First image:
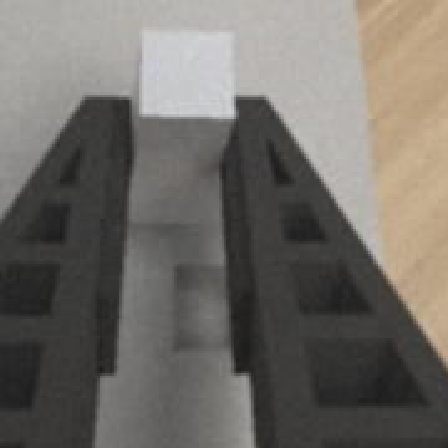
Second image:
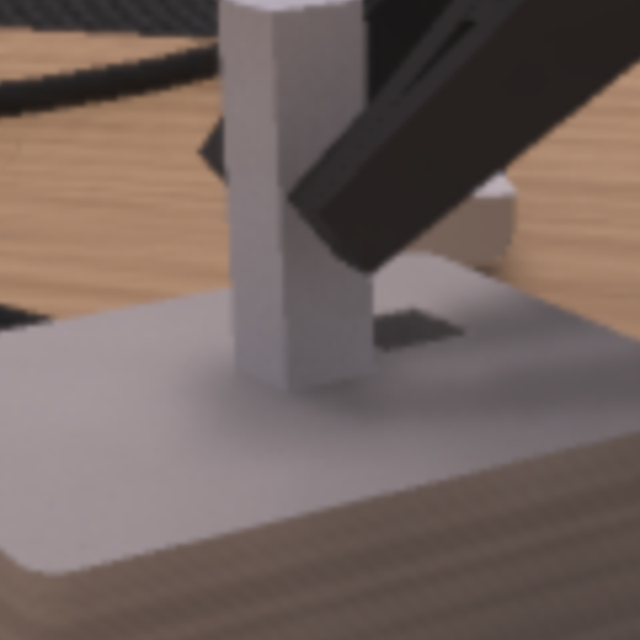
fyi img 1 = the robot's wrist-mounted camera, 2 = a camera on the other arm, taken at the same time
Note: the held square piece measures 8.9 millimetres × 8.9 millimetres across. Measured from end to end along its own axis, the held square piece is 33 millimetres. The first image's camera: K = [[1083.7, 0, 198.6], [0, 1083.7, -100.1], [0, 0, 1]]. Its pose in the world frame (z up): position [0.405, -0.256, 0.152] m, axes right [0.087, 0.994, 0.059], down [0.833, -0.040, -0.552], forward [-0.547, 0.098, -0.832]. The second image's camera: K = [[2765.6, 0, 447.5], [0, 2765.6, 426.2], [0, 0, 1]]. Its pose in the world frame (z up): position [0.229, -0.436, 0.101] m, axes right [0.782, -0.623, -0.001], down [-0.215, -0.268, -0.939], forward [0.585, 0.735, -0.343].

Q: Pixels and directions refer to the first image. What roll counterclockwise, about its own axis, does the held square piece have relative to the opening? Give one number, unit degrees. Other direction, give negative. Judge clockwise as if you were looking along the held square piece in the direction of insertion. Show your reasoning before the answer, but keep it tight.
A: Across its tip, its midline runs from (127, 185) to (201, 187)
Matched to the opening, that would run from (127, 185) to (201, 187)
So it's rolled about 0°
Final answer: 0
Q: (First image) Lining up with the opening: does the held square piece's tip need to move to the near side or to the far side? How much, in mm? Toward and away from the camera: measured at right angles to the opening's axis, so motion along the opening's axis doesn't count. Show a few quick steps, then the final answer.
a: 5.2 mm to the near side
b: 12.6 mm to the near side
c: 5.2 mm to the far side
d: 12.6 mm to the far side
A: The first image: tip at (164, 186), opening at (215, 306)
The second image: tip at (304, 370), opening at (400, 328)
Let g be the gap along the axis, d the offset away from the first image's camera, and s the offset to the right in the first image
s ≈ -8.4 mm
In the first image it looks 11.1 mm out along the axis: 0.24 g + 0.96 d + 0.13 s = 11.1
In the second image it looks -3.6 mm out along the axis: 0.95 g - 0.12 d + 0.29 s = -3.6
Solving: g = 0.4 mm, d = 12.6 mm
Final answer: b
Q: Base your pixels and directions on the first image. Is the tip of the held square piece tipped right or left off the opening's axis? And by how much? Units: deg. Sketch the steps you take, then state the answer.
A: Tip at (164, 186)
30 mm back along its center line: (185, 84)
If it were straight, that would be at (174, 84)
The difference has a component of 10.2 px right
At about 10.16 px/mm, that's 10.2 / 10.16 = 1.0 mm
Its tail end leans asin(1.0 / 30) = 2° that way, so its tip points left
Final answer: 2° left
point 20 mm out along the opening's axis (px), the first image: (229, 258)
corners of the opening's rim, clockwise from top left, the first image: (174, 265), (253, 265), (257, 349), (174, 349)
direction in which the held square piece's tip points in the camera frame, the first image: [-0.09, 0.55, 0.83]
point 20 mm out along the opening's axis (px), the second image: (399, 116)
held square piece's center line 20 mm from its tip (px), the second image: (295, 146)
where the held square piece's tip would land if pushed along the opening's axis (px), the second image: (304, 373)
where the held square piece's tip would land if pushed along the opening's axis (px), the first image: (164, 187)
